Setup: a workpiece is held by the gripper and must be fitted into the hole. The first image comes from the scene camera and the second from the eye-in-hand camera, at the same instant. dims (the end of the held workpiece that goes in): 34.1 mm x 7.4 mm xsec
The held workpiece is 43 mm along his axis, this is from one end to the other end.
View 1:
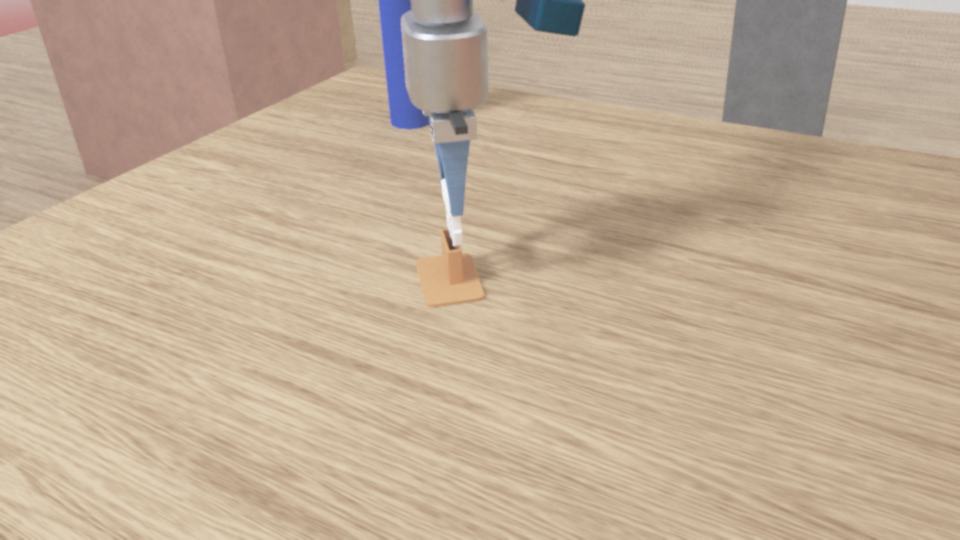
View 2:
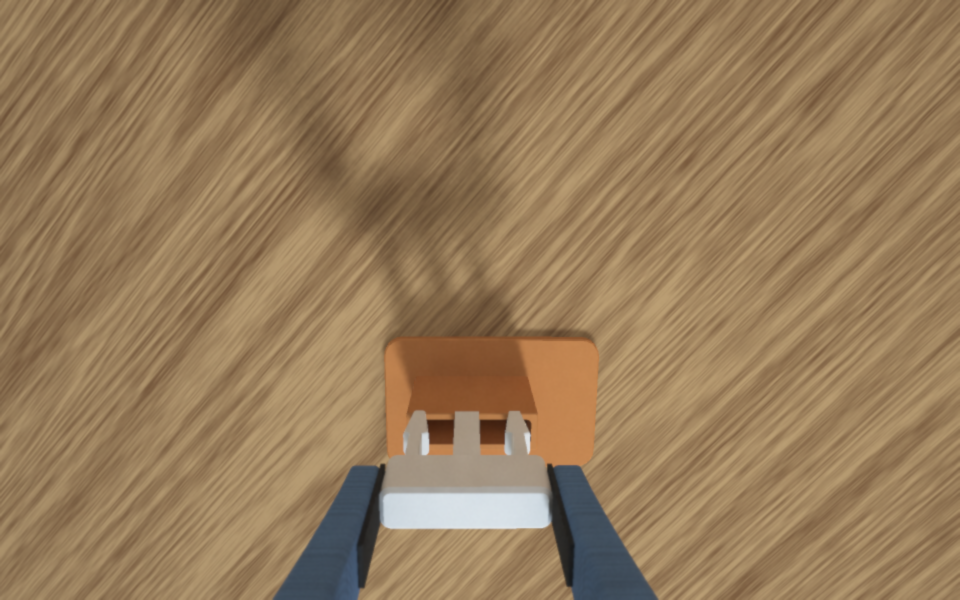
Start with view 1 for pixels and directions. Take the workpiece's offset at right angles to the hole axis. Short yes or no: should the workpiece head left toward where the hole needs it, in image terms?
Yes
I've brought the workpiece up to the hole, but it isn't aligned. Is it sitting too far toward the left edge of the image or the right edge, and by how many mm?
The right edge, 4 mm
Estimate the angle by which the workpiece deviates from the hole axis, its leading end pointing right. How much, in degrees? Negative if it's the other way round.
1
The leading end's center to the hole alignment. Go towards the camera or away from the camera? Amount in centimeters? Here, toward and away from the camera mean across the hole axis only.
towards, 0.2 cm
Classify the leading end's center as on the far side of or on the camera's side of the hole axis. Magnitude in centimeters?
far side, 0.2 cm
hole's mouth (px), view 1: (450, 239)
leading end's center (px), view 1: (455, 236)
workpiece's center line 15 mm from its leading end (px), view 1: (453, 219)
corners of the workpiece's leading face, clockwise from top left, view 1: (447, 228), (456, 226), (462, 244), (453, 246)
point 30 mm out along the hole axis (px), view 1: (448, 206)
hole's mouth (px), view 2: (472, 432)
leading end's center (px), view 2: (467, 422)
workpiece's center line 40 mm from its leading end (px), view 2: (466, 501)
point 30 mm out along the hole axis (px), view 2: (473, 486)
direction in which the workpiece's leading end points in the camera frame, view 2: [-0.02, -0.25, 0.97]
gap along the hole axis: 0.2 cm
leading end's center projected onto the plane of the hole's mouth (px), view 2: (467, 419)
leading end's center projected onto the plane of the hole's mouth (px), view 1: (455, 238)
